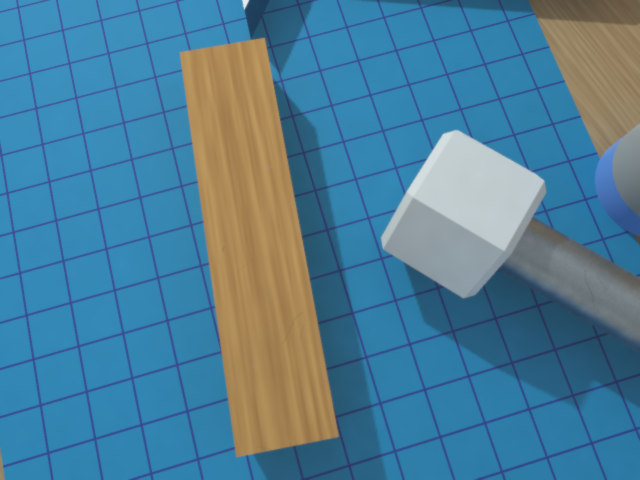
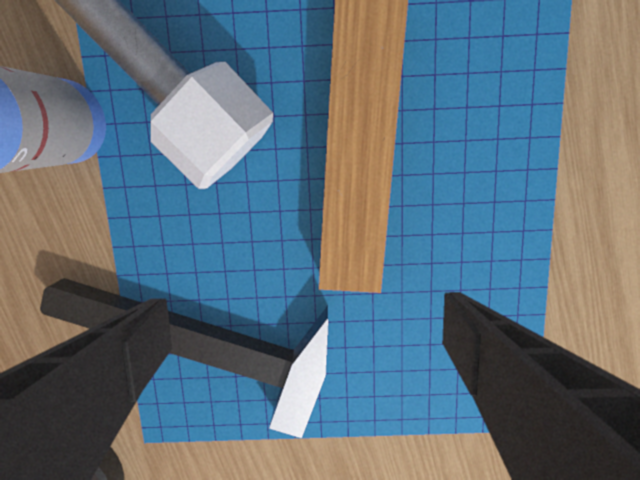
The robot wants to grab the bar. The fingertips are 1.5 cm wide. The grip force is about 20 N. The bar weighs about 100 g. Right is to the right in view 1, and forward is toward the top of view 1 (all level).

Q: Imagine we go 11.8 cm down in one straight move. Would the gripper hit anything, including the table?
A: No.
